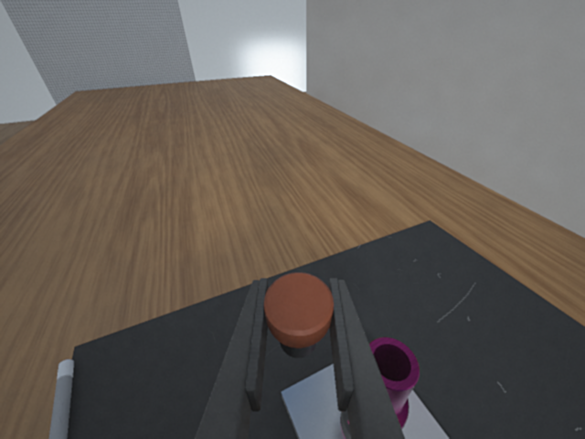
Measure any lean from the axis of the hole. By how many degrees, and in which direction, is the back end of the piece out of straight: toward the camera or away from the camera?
5.9°, toward the camera
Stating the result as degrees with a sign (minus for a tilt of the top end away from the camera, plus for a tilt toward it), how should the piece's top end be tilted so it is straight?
-5.9°
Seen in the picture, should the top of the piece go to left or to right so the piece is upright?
left
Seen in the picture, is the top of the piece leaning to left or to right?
right
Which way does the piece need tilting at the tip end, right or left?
Right
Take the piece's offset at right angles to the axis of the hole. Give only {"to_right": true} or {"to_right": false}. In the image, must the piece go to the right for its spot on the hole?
{"to_right": true}
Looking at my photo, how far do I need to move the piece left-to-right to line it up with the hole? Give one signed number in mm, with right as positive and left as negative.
+37 mm
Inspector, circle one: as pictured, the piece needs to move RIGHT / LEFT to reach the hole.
Right
